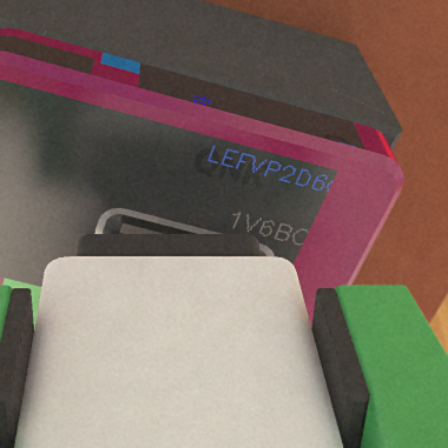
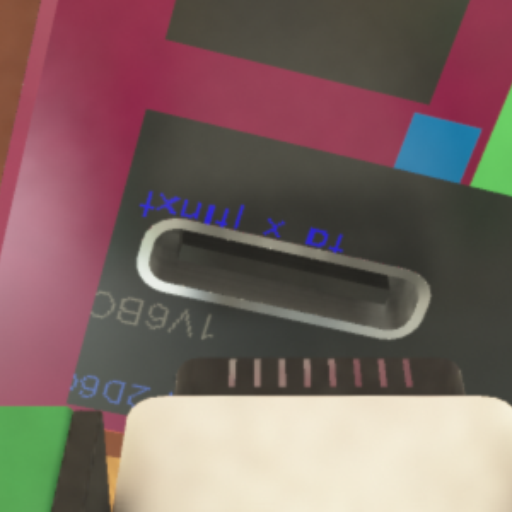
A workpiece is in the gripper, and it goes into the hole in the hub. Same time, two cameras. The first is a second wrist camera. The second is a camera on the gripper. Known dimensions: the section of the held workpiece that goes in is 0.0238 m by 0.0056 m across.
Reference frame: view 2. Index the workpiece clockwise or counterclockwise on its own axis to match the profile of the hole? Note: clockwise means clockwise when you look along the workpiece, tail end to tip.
clockwise

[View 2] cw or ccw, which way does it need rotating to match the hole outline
cw

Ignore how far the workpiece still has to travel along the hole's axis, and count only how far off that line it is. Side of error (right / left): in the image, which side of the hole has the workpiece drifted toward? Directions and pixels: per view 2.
Right

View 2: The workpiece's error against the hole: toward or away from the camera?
Away

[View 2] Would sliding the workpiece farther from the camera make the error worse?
Yes

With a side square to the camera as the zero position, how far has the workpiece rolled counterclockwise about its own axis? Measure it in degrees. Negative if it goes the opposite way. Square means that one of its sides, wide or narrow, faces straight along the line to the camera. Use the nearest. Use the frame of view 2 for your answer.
-3

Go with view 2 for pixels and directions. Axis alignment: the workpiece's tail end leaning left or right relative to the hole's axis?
left

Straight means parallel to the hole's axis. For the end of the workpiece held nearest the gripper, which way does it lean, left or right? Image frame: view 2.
left
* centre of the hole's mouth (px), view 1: (185, 247)
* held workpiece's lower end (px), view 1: (167, 249)
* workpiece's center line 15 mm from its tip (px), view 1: (171, 332)
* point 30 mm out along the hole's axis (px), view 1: (190, 419)
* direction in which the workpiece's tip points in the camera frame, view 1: [0.00, -0.45, 0.89]
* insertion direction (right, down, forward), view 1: [0.03, -0.45, 0.89]
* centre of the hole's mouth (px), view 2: (285, 280)
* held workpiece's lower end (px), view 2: (318, 382)
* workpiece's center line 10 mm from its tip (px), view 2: (322, 466)
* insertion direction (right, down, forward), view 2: [-0.03, -0.46, 0.89]
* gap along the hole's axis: 7.3 mm
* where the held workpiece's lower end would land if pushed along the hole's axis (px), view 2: (313, 328)
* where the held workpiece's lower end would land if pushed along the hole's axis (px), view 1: (167, 217)
